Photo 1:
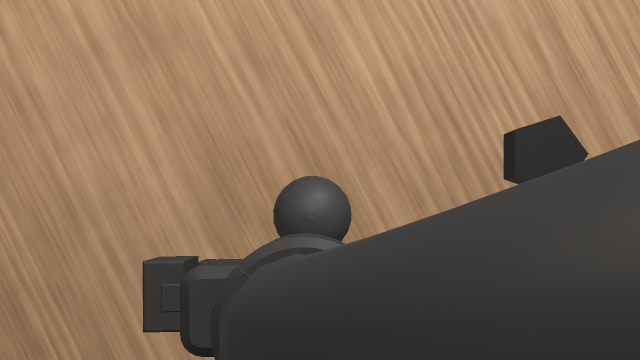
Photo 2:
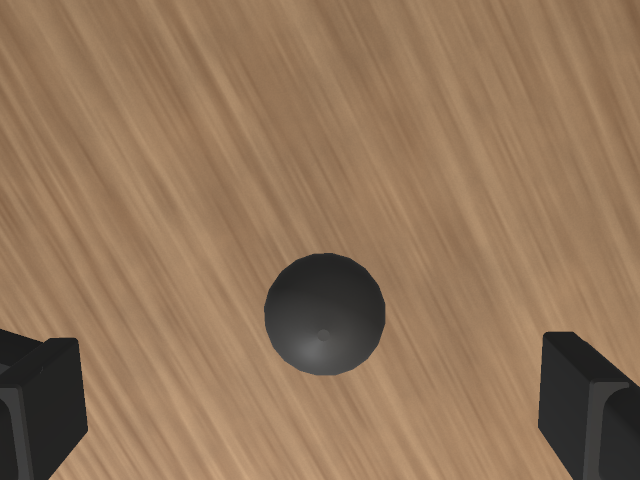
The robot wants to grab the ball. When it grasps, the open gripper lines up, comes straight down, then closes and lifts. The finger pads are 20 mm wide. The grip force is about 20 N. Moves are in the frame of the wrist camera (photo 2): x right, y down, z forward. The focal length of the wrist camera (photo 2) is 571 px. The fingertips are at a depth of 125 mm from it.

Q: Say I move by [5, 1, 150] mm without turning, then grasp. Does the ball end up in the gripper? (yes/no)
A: yes
